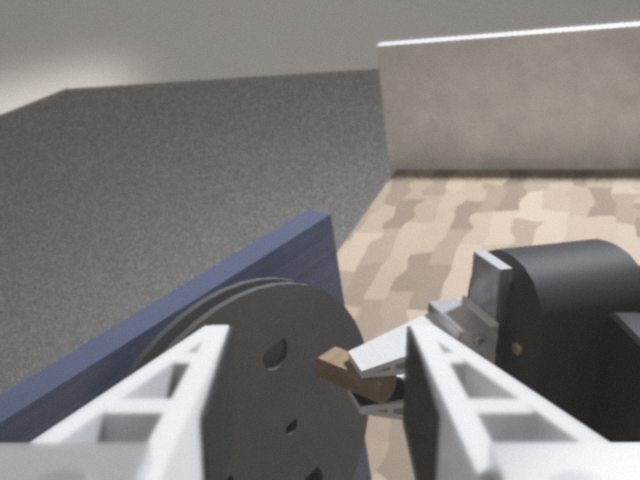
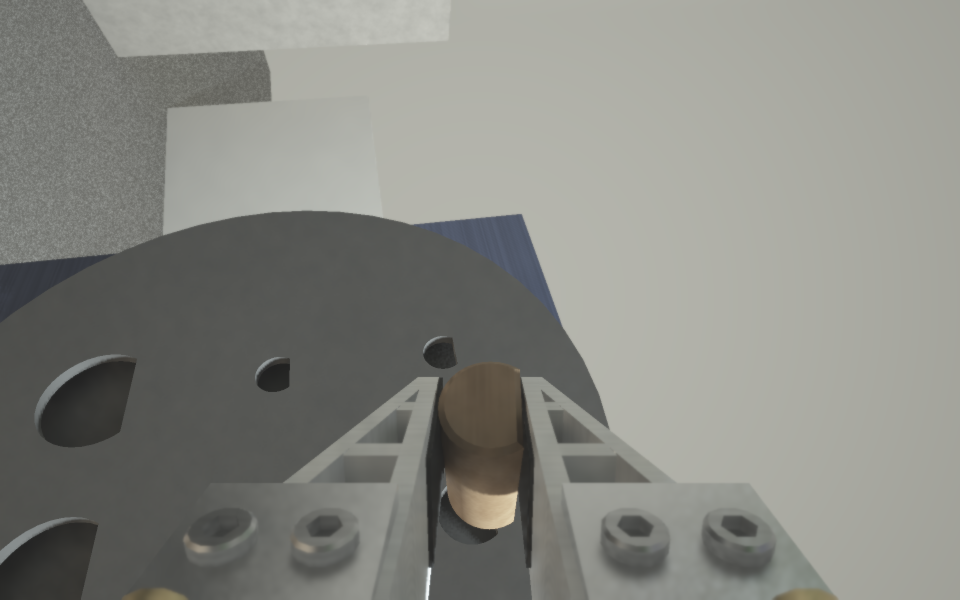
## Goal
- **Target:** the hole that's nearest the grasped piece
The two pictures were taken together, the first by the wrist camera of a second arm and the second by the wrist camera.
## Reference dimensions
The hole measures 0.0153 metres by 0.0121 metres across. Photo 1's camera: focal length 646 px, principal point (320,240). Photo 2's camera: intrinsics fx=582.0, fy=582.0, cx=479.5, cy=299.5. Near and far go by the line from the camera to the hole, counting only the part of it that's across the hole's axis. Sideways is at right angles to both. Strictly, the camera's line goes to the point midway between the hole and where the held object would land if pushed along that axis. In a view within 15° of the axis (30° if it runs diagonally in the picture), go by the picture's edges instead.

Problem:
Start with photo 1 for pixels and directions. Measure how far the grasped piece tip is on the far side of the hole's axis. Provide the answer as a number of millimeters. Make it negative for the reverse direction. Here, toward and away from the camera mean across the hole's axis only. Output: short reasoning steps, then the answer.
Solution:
Photo 1: tip at (324,360), hole at (275,353)
Photo 2: tip at (488,488), hole at (472,508)
Let g be the gap along the axis, d the offset away from photo 1's camera, and s the offset downward in photo 1
s ≈ -5.3 mm
In photo 1 it looks 20.3 mm out along the axis: 0.77 g + 0.64 d + 0.01 s = 20.3
In photo 2 it looks 3.6 mm out along the axis: 0.37 g - 0.78 d + 0.51 s = 3.6
Solving: g = 23.8 mm, d = 3.2 mm
Answer: 3.2
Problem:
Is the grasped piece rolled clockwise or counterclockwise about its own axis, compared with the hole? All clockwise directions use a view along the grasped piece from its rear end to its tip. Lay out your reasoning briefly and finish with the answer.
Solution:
Across its tip, its midline runs from (324,370) to (325,349)
Matched to the hole, that would run from (326,369) to (323,350)
So it's rolled about 11° clockwise
Answer: Clockwise
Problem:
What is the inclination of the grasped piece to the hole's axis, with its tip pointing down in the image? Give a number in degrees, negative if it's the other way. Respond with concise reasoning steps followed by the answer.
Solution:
Tip at (324,360)
30 mm back along its center line: (384,384)
If it were straight, that would be at (382,383)
The difference has a component of 0.3 px down in the image
At about 2.57 px/mm, that's 0.3 / 2.57 = 0.1 mm
Its rear end leans asin(0.1 / 30) = 0° that way
Answer: 0
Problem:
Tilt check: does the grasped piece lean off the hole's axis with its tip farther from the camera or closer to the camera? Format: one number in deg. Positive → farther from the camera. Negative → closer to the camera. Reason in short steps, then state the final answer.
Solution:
If it were straight, the grasped piece would be seen about 55° from end-on
It's seen about 58° from end-on
Its rear end leans 58 - 55 = 3° farther from the camera, so its tip points closer to the camera
Answer: -3
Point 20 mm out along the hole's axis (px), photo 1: (309,367)
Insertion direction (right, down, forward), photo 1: [-0.75, -0.19, 0.63]
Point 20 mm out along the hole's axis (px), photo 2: (475,468)
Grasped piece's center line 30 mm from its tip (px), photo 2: (491,409)
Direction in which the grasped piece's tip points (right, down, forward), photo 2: [0.00, 0.62, 0.78]
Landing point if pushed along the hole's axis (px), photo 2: (483,535)
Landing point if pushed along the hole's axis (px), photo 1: (284,343)
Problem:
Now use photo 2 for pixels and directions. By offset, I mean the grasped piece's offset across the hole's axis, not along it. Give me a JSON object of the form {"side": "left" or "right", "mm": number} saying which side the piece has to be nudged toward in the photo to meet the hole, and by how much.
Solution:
{"side": "left", "mm": 2.9}
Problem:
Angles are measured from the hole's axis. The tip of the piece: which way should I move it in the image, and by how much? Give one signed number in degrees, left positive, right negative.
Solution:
2°
